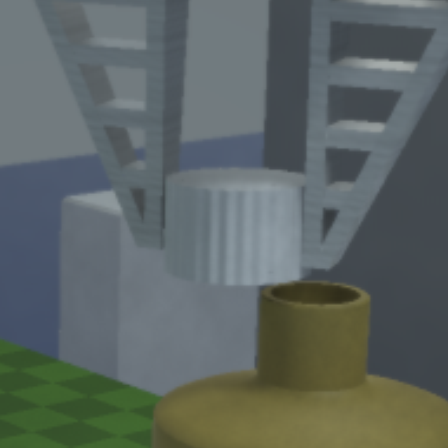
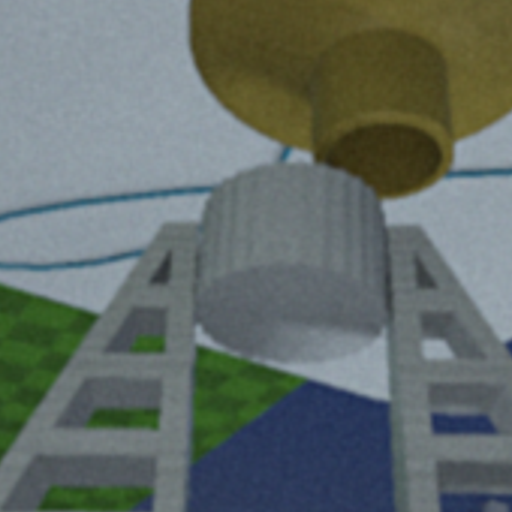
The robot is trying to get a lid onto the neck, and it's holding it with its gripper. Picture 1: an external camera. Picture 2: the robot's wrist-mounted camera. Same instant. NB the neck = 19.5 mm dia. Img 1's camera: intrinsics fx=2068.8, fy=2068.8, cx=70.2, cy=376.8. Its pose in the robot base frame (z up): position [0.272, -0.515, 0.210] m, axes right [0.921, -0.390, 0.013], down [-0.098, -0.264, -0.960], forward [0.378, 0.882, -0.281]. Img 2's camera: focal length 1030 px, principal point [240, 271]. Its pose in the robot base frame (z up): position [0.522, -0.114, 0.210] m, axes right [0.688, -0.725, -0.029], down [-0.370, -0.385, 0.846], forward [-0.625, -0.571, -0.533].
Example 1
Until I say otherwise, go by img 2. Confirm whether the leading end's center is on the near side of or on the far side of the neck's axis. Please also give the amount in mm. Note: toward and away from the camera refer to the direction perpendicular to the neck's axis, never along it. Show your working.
Img 2: leading end at [293, 219], neck at [383, 160]
Img 1: leading end at [237, 270], neck at [315, 293]
Let g be the gap along the axis, d the offset away from img 2's camera, and s the offset to the right in img 2
s ≈ -12.7 mm
In img 2 it looks 7.4 mm out along the axis: 0.79 g + 0.62 d + 0.03 s = 7.4
In img 1 it looks 3.5 mm out along the axis: 0.97 g - 0.23 d - 0.05 s = 3.5
Solving: g = 4.6 mm, d = 6.7 mm
Answer: 6.7 mm to the far side

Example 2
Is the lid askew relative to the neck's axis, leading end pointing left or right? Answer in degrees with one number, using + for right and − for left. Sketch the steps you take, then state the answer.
Leading end at [293, 219]
10 mm back along its center line: [291, 278]
If it were straight, that would be at [293, 279]
The difference has a component of 1.7 px left
At about 7.32 px/mm, that's 1.7 / 7.32 = 0.2 mm
Its back end leans asin(0.2 / 10) = 1° that way, so its leading end points right
Answer: 1

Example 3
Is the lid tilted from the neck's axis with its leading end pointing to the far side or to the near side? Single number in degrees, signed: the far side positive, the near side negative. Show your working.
If it were straight, the lid would be seen about 55° from end-on
It's seen about 53° from end-on
Its back end leans 55 - 53 = 2° to the near side, so its leading end points to the far side
Answer: 2

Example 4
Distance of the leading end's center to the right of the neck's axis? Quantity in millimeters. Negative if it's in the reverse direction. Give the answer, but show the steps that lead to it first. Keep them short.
Leading end at [293, 219], neck at [383, 160]
Gap along the axis ≈ 4.7 mm
Pushed straight on, it lands at [293, 193]
Its miss has a component of 90.5 px left
Scale that way ≈ 7.13 px/mm
Offset = 90.5 / 7.13 = 12.7 mm
Answer: -12.7

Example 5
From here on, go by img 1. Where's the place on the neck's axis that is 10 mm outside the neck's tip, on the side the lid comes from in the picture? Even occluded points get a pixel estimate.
[317, 238]

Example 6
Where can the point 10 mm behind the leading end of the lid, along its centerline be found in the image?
[238, 214]

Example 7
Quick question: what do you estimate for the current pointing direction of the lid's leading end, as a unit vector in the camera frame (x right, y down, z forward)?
[0.00, 0.97, 0.25]

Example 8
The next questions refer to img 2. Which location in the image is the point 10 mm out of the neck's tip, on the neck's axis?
[386, 220]

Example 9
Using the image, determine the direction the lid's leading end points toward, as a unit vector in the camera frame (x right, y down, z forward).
[0.05, -0.83, 0.56]

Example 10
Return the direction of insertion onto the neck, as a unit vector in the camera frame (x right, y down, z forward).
[0.03, -0.85, 0.53]

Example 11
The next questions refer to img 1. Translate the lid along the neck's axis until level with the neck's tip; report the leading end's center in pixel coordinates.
[236, 296]

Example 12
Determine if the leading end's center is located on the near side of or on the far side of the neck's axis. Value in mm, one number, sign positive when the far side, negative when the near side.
-4.0
